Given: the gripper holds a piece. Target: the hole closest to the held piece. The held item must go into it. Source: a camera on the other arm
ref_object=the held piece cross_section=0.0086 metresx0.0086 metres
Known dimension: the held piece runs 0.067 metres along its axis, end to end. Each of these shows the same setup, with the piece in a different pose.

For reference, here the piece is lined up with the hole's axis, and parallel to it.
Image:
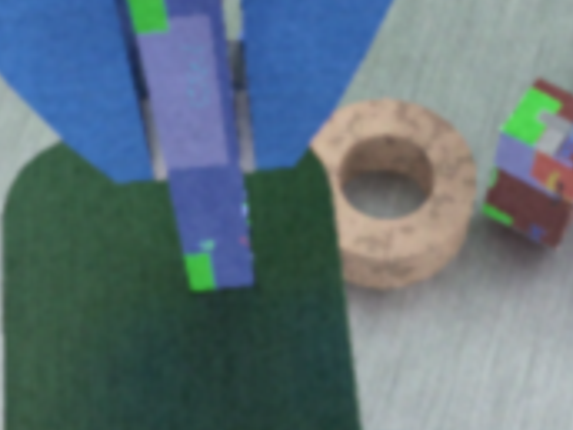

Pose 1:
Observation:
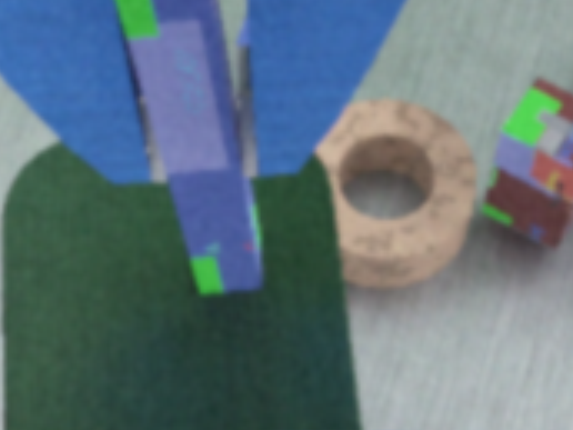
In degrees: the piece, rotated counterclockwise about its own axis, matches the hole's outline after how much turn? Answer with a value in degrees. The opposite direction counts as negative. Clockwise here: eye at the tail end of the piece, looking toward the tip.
2.0
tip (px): (230, 262)
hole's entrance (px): (220, 260)
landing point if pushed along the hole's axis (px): (230, 263)

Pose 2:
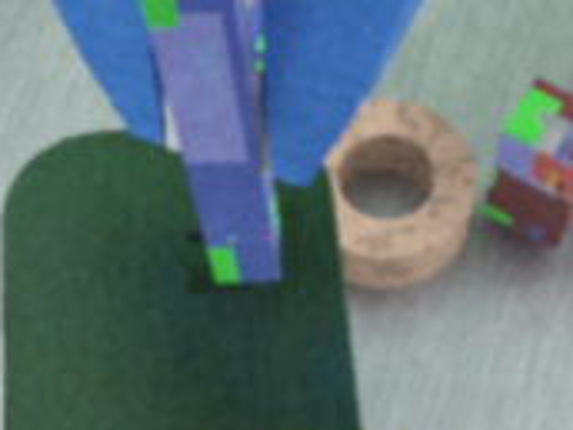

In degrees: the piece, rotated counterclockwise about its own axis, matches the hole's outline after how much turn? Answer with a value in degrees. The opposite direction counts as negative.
4.8

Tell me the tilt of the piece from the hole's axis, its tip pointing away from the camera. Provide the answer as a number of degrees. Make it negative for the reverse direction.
0.7
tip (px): (248, 253)
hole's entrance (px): (220, 260)
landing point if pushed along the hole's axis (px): (248, 261)
